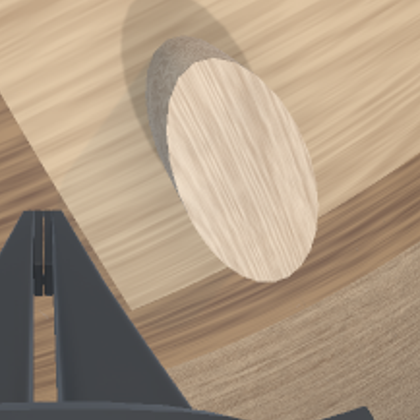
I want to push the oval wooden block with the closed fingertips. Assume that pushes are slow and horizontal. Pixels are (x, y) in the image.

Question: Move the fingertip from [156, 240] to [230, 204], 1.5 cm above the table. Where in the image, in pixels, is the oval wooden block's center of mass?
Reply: [235, 166]

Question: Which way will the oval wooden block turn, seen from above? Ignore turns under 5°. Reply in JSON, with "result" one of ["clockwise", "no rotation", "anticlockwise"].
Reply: {"result": "anticlockwise"}
